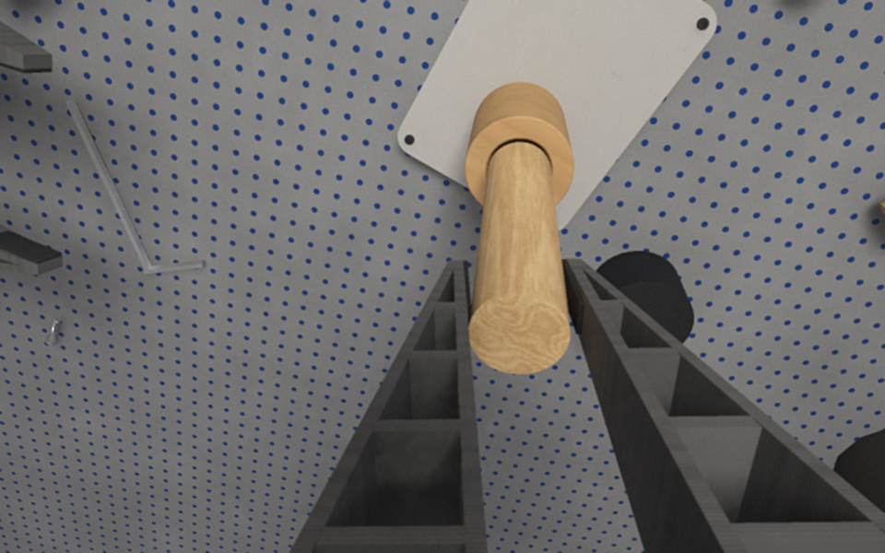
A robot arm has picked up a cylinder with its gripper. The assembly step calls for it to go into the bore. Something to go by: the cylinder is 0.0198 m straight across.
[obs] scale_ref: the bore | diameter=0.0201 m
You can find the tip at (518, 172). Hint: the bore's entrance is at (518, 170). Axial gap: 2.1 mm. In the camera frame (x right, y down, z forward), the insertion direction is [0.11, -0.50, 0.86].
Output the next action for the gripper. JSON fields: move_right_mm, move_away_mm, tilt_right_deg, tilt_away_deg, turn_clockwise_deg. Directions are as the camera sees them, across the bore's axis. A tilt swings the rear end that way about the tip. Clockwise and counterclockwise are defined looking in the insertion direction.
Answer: {"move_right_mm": 0.0, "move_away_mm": 0.0, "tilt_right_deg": 0, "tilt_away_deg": 0, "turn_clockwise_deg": 0}
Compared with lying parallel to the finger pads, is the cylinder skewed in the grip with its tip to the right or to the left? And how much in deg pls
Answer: 6° right
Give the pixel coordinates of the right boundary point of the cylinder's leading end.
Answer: (550, 172)
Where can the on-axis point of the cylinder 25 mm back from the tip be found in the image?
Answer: (518, 205)
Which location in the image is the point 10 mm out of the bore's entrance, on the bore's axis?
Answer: (518, 182)
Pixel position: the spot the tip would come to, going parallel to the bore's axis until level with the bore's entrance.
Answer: (518, 170)
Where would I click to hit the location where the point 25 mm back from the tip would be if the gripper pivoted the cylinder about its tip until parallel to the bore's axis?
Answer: (518, 205)
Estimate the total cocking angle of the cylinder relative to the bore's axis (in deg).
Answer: 0
